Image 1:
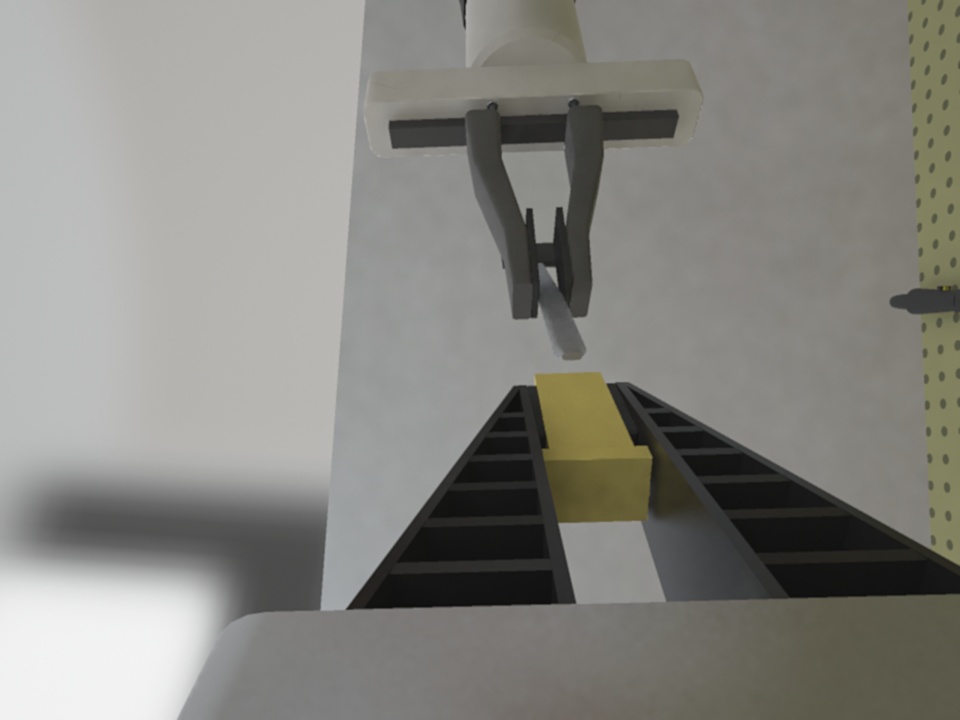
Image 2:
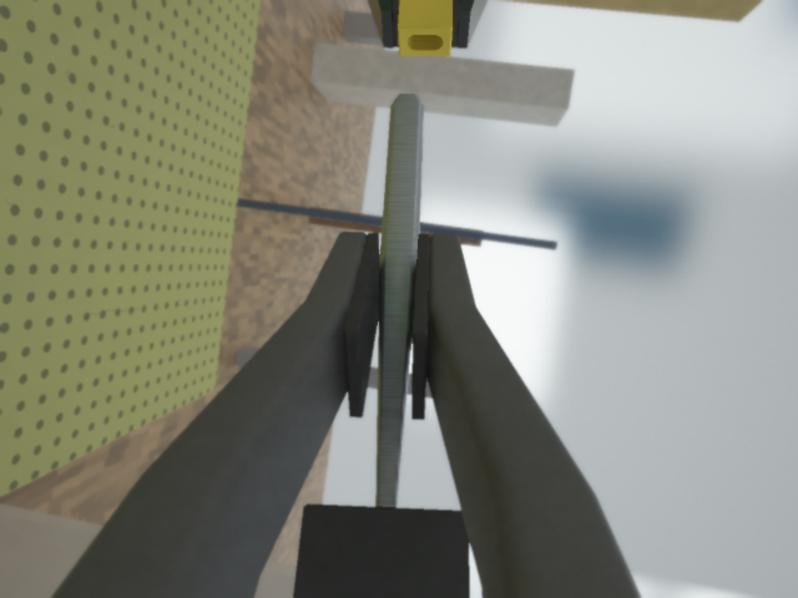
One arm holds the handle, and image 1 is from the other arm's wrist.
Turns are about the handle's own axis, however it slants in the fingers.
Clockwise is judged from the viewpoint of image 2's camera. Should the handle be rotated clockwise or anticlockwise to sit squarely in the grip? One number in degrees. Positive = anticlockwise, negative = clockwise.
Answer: 0
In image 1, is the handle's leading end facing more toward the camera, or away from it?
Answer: Toward
